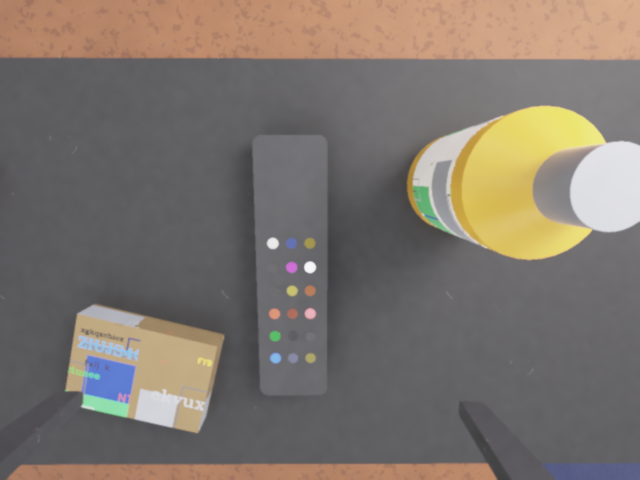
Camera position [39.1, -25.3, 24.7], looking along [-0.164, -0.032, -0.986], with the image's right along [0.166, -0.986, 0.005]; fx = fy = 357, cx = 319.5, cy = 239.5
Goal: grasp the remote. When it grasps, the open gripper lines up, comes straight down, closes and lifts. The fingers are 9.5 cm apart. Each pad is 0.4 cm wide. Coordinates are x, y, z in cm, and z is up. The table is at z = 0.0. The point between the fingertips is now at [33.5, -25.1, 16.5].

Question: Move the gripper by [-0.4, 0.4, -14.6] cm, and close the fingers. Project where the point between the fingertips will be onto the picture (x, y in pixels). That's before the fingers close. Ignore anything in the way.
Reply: [293, 270]

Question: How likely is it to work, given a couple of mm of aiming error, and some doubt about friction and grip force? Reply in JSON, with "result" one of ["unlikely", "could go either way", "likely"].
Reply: {"result": "could go either way"}

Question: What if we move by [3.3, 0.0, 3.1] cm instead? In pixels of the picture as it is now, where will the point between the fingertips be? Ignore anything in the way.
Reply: [277, 332]

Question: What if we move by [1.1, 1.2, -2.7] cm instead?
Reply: [250, 315]
